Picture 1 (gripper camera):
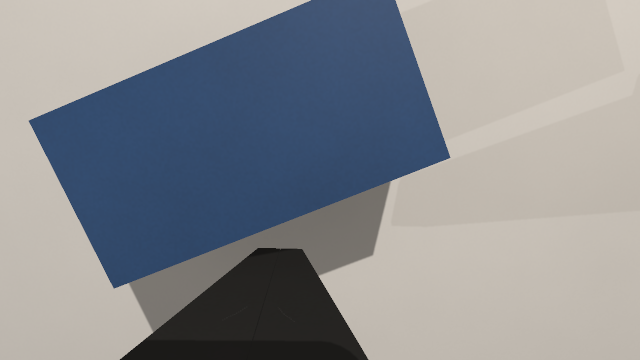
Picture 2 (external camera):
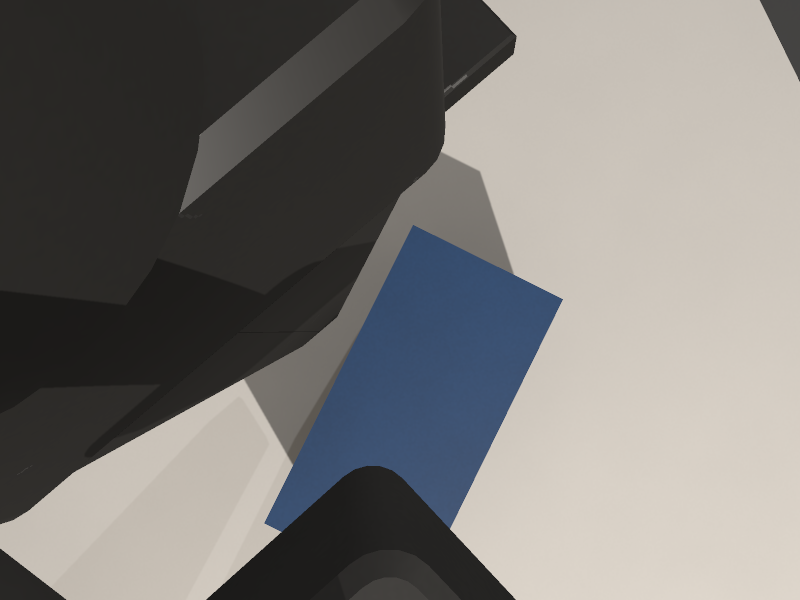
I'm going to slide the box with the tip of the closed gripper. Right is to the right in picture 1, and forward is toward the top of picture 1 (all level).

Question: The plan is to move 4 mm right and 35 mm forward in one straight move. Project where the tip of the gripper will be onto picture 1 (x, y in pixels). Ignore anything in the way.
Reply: (294, 138)

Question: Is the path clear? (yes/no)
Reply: no

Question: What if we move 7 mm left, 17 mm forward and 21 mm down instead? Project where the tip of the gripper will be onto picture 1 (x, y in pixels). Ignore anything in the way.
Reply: (265, 194)

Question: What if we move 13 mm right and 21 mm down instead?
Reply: (329, 246)

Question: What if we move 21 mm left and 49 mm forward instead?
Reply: (189, 79)

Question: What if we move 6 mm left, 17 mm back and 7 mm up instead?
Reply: (255, 348)
